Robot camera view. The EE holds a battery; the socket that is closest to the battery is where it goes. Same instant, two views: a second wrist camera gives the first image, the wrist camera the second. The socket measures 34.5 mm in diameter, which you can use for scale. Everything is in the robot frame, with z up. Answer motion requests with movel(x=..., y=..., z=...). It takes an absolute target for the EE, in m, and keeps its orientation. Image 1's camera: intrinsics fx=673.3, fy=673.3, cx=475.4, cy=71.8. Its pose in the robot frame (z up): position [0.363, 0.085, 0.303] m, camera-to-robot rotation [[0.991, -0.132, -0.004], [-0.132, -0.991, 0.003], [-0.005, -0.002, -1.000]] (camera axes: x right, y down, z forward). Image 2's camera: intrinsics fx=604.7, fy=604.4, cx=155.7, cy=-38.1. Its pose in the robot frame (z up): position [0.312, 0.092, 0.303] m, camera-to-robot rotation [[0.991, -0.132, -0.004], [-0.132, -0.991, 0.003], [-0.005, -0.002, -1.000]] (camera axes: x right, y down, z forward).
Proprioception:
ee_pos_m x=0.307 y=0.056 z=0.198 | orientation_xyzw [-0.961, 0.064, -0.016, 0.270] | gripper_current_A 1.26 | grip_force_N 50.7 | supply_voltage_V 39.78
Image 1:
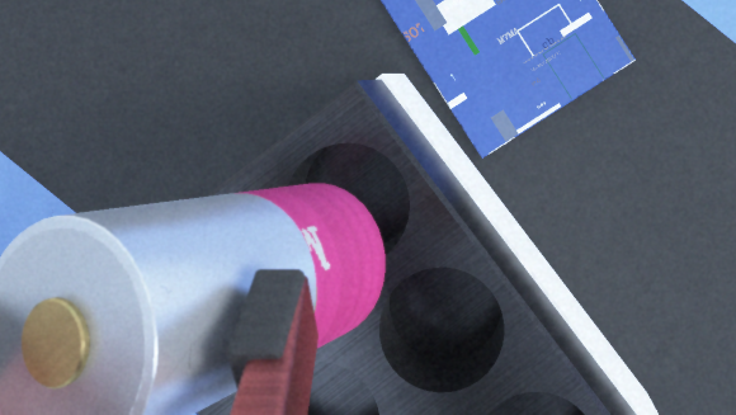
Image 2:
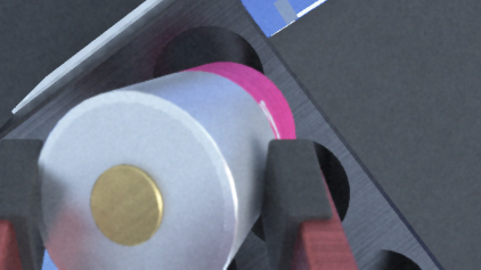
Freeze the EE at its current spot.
movel(x=0.307, y=0.056, z=0.198)
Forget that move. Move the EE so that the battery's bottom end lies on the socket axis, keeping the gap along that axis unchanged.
movel(x=0.306, y=0.060, z=0.198)
